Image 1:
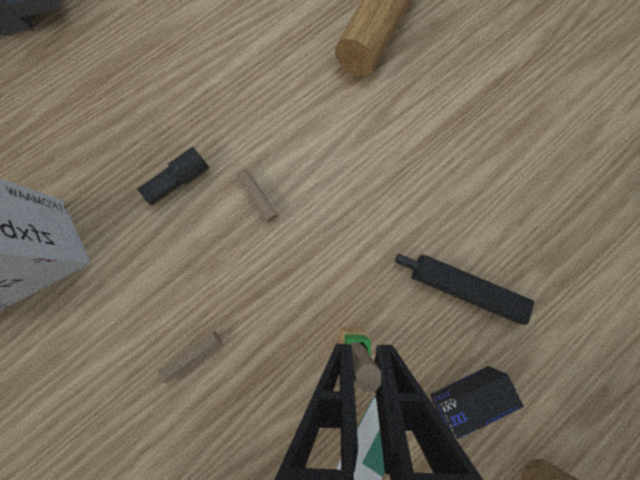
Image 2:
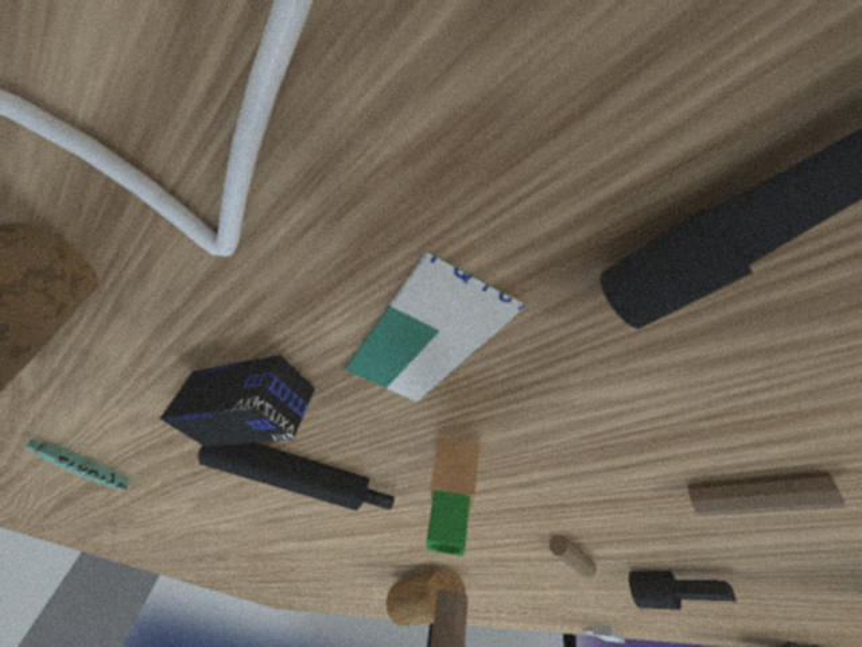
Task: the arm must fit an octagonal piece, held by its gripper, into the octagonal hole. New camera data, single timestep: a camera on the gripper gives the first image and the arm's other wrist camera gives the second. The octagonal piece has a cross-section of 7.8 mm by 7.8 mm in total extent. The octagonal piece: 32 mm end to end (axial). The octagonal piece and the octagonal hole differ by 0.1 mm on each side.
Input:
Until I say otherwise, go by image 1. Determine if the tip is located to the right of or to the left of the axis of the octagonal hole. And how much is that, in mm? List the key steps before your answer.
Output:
Tip at [355, 352], octagonal hole at [359, 351]
Gap along the axis ≈ 9.5 mm
Pushed straight in, it lands at [352, 347]
Its miss has a component of 7.3 px left
Scale that way ≈ 2.26 px/mm
Offset = 7.3 / 2.26 = 3.2 mm
Answer: 3.2 mm left
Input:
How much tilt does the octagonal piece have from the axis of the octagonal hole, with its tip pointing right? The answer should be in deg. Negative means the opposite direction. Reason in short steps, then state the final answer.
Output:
Tip at [355, 352]
30 mm back along its center line: [367, 376]
If it were straight, that would be at [369, 373]
The difference has a component of 1.5 px left
At about 3.21 px/mm, that's 1.5 / 3.21 = 0.5 mm
Its rear end leans asin(0.5 / 30) = 1° that way, so its tip points right
Answer: 1
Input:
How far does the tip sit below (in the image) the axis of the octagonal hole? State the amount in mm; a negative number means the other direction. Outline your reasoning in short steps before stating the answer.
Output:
Tip at [355, 352], octagonal hole at [359, 351]
Gap along the axis ≈ 9.5 mm
Pushed straight in, it lands at [352, 347]
Its miss has a component of 3.9 px toward the top of the picture
Scale that way ≈ 2.39 px/mm
Offset = 3.9 / 2.39 = 1.6 mm
Answer: -1.6
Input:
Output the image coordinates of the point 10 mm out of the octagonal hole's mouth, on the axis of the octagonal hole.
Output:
[363, 356]
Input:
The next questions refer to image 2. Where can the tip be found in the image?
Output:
[452, 594]
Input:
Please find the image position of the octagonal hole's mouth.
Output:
[445, 548]
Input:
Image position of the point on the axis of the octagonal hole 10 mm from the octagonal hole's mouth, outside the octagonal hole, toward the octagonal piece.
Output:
[439, 592]
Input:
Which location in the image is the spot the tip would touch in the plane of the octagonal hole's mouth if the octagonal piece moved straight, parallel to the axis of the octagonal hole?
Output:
[457, 552]
